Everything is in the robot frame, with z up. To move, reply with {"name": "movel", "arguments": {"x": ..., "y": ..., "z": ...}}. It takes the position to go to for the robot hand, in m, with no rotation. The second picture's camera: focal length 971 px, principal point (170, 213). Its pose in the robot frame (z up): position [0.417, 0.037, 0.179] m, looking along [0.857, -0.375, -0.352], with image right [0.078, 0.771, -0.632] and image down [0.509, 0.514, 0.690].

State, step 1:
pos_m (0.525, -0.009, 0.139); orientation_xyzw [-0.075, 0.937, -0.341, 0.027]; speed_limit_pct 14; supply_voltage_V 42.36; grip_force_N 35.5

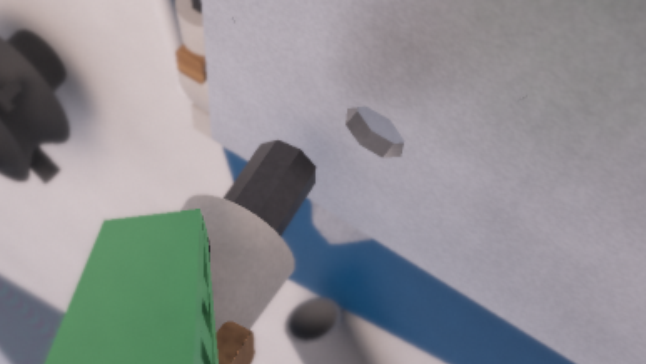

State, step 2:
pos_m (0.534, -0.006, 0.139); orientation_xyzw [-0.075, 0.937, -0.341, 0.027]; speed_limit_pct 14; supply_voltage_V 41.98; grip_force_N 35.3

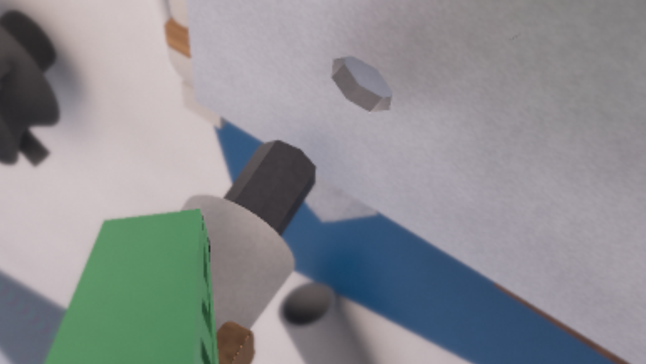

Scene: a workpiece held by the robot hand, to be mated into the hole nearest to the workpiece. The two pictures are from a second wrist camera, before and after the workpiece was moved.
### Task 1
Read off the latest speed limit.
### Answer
14%
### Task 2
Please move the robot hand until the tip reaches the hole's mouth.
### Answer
{"name": "movel", "arguments": {"x": 0.524, "y": -0.002, "z": 0.129}}
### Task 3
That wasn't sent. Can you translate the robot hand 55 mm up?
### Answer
{"name": "movel", "arguments": {"x": 0.534, "y": -0.006, "z": 0.194}}
